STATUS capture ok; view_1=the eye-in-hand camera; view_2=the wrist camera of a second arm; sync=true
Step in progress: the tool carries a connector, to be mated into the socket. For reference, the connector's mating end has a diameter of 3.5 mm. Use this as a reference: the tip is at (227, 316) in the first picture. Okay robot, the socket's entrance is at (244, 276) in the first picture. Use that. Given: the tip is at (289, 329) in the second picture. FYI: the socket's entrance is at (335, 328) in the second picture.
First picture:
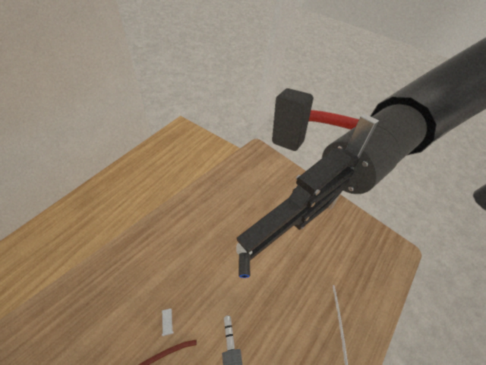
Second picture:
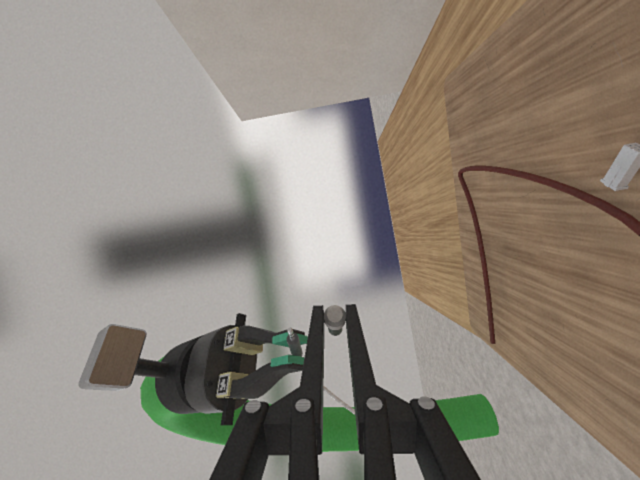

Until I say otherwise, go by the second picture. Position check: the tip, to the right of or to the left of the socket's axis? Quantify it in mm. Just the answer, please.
Left, 27 mm

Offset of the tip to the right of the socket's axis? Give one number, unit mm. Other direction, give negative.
-27

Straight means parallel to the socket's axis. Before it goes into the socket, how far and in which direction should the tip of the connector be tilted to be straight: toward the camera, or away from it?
10° toward the camera

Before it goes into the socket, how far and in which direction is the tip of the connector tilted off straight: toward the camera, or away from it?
10° away from the camera

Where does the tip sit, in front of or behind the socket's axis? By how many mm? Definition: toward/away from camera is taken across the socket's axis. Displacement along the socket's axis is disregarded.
Behind, 17 mm

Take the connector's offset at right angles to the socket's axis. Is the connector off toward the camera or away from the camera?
away from the camera
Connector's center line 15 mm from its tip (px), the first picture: (231, 353)
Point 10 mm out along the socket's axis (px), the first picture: (244, 292)
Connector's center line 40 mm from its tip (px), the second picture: (297, 353)
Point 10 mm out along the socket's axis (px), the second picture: (335, 333)
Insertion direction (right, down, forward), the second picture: [-0.06, -0.54, -0.84]
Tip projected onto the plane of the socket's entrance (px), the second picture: (282, 315)
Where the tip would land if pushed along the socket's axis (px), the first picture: (229, 258)

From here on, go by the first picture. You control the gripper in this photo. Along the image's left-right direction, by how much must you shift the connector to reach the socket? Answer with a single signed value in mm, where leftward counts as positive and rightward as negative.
-9 mm

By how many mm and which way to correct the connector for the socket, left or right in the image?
9 mm right
